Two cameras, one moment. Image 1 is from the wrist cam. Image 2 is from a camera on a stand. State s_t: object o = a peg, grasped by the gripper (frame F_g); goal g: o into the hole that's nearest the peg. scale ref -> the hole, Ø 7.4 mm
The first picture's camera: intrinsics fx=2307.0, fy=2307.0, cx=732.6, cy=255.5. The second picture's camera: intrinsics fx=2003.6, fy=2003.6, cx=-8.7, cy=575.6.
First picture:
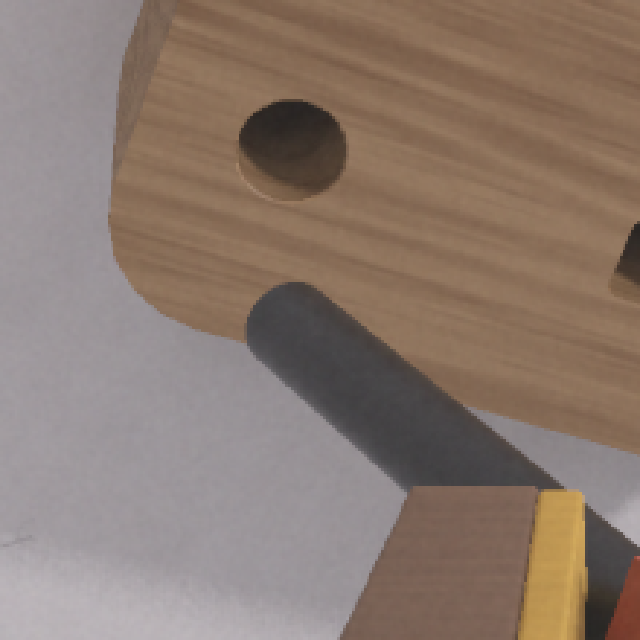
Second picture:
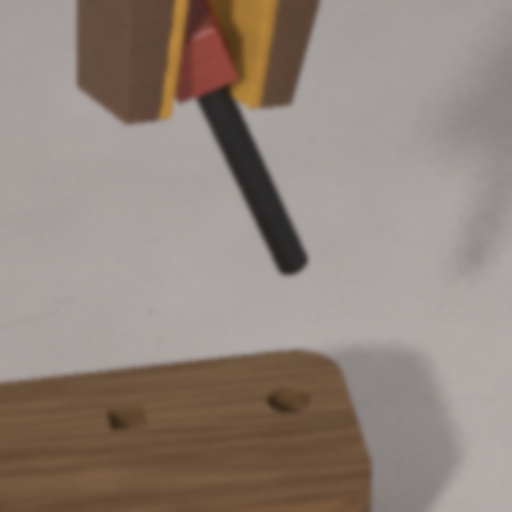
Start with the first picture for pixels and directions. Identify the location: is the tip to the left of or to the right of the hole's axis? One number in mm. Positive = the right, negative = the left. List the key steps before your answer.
Tip at (288, 324), hole at (291, 151)
Gap along the axis ≈ 26.5 mm
Pushed straight in, it lands at (274, 158)
Its miss has a component of 18.0 px to the left
Scale that way ≈ 14.91 px/mm
Offset = 18.0 / 14.91 = 1.2 mm
=> -1.2
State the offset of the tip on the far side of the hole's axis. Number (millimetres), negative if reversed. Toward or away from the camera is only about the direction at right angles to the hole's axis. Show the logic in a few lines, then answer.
The first picture: tip at (288, 324), hole at (291, 151)
The second picture: tip at (293, 263), hole at (288, 399)
Let g be the gap along the axis, d the offset away from the first picture's camera, and s the offset to the right in the first picture
s ≈ -1.2 mm
In the first picture it looks 10.0 mm out along the axis: 0.36 g + 0.93 d + 0.01 s = 10.0
In the second picture it looks 22.0 mm out along the axis: 0.81 g + 0.49 d - 0.32 s = 22.0
Solving: g = 26.3 mm, d = 0.6 mm
=> +0.6
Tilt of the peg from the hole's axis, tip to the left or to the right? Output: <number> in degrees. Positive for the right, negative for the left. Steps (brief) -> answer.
Tip at (288, 324)
30 mm back along its center line: (546, 543)
If it were straight, that would be at (313, 601)
The difference has a component of 240.0 px to the right
At about 21.35 px/mm, that's 240.0 / 21.35 = 11.2 mm
Its tail end leans asin(11.2 / 30) = 22° that way, so its tip points to the left
=> -22
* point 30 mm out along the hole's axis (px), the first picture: (312, 343)
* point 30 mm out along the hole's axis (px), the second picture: (287, 248)
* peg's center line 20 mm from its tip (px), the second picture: (252, 177)
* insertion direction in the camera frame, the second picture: [0.10, 0.75, 0.65]
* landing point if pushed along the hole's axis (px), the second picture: (293, 395)
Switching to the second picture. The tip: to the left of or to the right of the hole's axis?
right
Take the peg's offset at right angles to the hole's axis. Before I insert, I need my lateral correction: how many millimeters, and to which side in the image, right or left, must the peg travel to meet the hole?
0.8 mm, left
